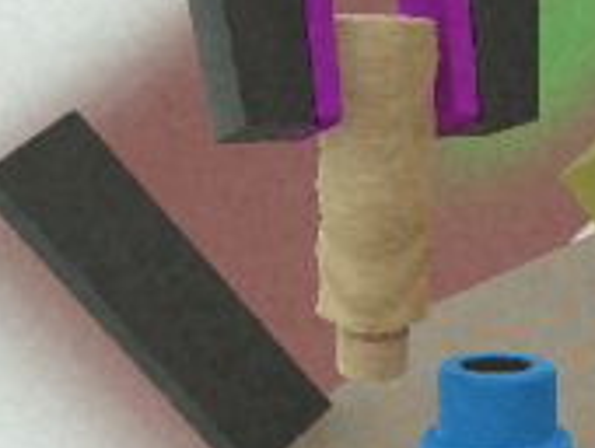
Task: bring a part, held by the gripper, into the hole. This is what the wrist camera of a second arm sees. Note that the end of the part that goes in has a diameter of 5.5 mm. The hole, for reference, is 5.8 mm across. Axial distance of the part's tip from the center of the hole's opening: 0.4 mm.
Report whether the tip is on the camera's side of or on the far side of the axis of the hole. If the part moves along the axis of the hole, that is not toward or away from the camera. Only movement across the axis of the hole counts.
camera's side
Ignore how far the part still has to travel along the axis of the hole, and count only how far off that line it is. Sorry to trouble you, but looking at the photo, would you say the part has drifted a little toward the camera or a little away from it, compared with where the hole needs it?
toward
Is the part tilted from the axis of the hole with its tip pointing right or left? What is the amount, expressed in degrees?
left, 3°
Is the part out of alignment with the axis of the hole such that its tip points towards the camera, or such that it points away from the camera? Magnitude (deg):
away, 5°
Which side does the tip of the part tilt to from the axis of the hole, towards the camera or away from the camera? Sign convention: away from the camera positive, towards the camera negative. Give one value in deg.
5
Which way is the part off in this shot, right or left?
It's off to the left.
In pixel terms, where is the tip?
[373, 370]
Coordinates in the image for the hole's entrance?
[496, 364]
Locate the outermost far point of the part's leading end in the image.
[374, 360]
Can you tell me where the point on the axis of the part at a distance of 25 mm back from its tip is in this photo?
[378, 51]
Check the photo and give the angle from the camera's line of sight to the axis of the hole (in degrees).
76°
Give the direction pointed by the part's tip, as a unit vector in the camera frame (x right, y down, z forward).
[-0.06, 0.95, 0.32]
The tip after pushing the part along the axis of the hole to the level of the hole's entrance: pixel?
[373, 375]
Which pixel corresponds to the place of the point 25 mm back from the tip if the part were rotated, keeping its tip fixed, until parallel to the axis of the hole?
[364, 49]
